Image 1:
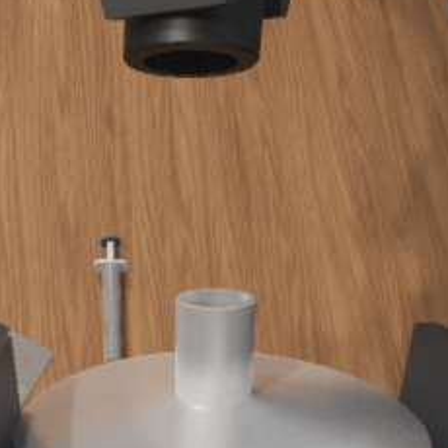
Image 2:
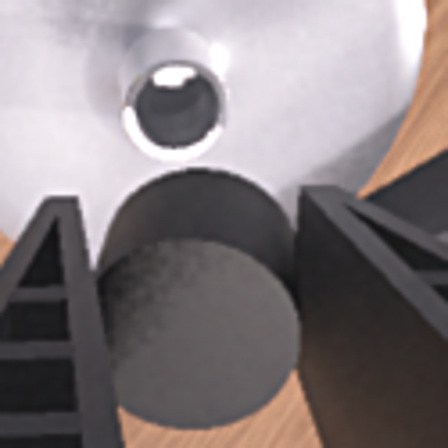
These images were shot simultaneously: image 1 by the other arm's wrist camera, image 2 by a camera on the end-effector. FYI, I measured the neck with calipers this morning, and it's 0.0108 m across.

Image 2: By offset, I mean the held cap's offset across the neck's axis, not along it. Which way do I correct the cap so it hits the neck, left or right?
right

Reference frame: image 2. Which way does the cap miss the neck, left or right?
left

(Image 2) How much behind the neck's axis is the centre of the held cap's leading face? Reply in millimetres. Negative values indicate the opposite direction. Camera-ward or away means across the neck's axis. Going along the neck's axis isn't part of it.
+3.9

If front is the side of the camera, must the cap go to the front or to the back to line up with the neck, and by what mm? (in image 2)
To the front, 3.9 mm.

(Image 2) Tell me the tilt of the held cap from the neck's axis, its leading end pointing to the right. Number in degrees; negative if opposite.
+8

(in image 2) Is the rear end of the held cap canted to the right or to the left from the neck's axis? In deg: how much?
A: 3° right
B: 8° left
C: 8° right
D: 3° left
B

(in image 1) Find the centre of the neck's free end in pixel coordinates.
(215, 297)

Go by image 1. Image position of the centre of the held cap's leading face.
(190, 63)

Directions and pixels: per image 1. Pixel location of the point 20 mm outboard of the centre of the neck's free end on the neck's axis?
(220, 133)

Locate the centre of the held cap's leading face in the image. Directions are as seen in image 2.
(198, 256)

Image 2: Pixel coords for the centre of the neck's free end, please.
(176, 110)

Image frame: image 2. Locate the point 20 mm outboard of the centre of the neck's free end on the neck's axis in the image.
(192, 179)

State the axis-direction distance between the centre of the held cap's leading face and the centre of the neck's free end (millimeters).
27.7

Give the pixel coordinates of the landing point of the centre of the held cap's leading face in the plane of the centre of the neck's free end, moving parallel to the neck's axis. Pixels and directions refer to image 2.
(176, 147)

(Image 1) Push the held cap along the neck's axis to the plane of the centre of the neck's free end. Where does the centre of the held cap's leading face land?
(187, 294)
